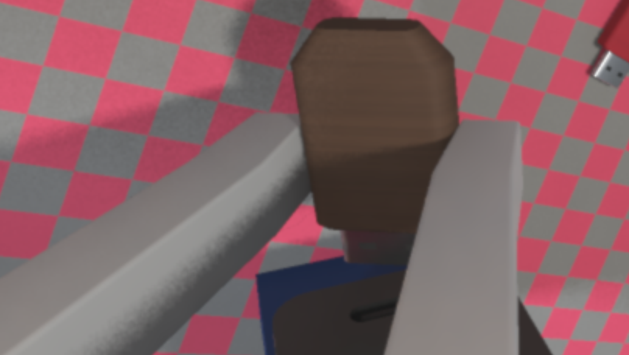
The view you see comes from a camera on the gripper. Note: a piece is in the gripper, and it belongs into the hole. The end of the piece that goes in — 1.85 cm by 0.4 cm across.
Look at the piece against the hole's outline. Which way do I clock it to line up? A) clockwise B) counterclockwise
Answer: B

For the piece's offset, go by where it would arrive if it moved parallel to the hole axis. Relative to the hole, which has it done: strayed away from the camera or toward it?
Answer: toward

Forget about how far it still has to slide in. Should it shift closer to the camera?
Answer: No

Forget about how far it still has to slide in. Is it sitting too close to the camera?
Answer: Yes

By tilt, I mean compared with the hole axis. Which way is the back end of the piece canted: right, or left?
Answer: It's canted left.

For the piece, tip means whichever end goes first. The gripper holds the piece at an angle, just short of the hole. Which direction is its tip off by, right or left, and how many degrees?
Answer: Right, 4.1 degrees

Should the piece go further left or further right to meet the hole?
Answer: right

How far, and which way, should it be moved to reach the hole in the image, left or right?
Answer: 1.1 mm right
